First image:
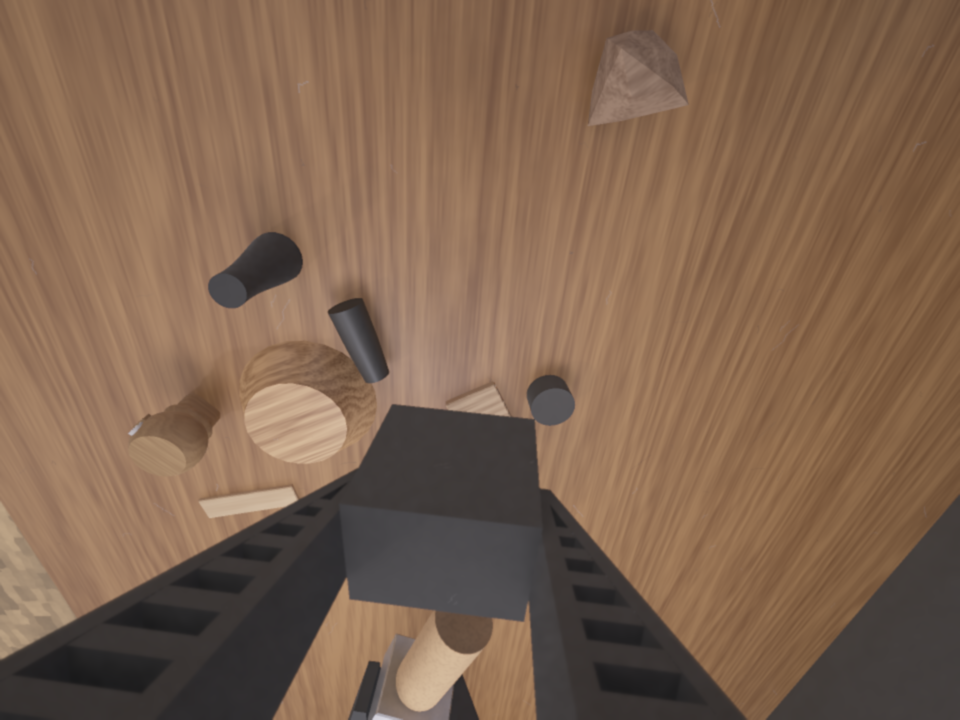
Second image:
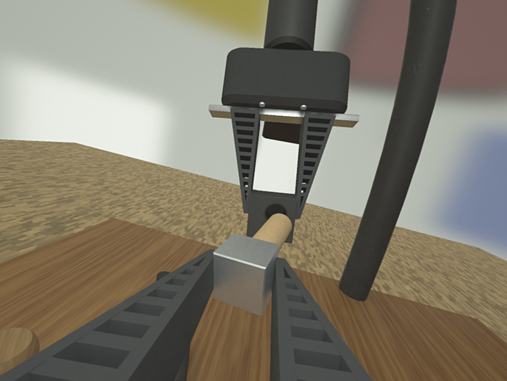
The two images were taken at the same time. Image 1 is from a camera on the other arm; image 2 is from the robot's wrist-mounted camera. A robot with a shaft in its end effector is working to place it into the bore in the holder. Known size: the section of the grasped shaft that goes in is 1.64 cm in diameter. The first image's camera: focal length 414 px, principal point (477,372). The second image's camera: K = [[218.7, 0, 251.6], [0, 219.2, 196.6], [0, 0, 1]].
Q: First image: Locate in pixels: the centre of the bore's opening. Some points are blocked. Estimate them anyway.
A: (459,557)

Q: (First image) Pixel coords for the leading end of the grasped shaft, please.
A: (464,619)

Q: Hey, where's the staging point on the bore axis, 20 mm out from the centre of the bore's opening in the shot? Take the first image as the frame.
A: (455,609)

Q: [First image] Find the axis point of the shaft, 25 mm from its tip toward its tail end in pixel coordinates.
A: (438,655)

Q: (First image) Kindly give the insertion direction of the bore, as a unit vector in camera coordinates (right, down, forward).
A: [0.07, -0.89, -0.45]

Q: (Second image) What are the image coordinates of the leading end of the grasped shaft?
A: (279,225)

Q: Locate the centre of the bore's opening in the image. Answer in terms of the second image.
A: (275,215)

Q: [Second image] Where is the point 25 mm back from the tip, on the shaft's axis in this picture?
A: (268,241)

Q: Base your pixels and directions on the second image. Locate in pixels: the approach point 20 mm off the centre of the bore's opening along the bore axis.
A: (276,222)

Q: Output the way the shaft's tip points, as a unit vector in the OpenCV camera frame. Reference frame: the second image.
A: [0.38, -0.26, 0.89]

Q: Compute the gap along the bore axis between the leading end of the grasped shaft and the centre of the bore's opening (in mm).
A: 24 mm

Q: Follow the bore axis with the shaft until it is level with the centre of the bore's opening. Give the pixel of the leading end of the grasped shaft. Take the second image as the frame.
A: (279,215)

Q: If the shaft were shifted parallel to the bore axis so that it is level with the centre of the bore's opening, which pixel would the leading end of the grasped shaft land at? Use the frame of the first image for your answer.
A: (469,558)

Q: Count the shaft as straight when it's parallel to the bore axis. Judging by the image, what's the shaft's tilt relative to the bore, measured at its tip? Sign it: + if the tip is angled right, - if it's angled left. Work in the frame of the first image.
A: 16°

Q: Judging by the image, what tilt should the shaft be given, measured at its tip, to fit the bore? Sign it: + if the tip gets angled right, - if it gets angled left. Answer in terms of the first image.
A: -16°

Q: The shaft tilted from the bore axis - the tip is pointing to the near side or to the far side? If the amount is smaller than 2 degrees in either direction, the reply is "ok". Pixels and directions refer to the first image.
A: Near side

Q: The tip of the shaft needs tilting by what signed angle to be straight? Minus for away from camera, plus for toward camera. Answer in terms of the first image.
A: -8°

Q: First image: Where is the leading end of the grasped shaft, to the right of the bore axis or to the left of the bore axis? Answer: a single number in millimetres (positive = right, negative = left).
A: 3

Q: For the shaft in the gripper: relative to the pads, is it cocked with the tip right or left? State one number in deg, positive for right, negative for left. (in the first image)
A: 16

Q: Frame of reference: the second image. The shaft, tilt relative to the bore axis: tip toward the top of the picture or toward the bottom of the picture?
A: Up

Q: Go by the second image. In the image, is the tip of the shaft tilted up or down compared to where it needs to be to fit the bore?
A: up
